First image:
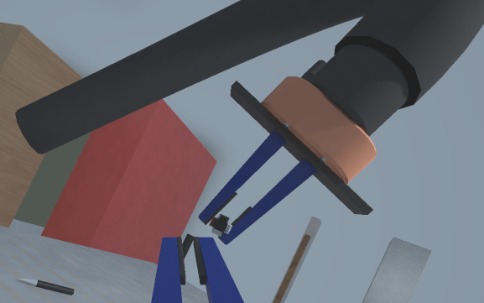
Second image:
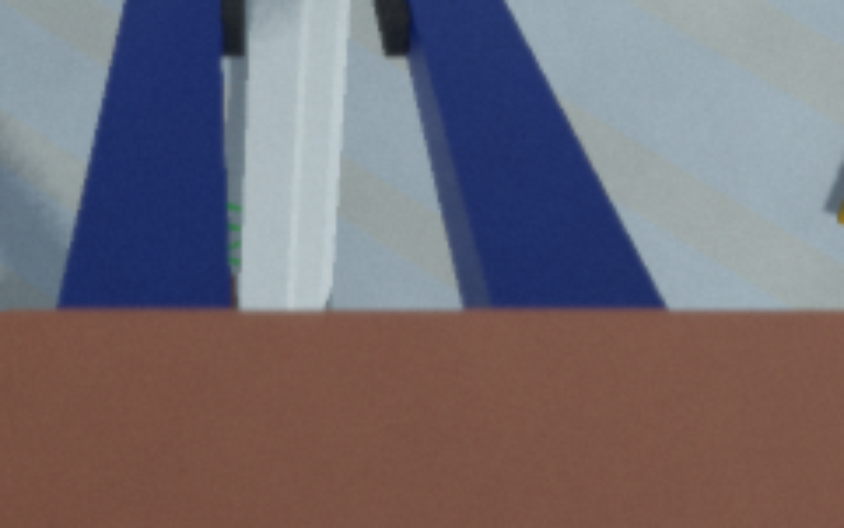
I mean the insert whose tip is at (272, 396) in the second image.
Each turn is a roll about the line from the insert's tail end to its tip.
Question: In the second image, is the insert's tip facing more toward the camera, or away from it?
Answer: away
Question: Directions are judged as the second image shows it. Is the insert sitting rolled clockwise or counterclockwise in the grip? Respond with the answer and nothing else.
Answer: clockwise
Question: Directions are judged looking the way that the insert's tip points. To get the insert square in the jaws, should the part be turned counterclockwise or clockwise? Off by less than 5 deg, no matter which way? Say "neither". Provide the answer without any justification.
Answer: counterclockwise
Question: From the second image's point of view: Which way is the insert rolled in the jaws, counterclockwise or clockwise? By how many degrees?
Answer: clockwise, 20 deg
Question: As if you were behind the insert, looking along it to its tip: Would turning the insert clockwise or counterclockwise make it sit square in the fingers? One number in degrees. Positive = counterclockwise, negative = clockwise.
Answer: 20
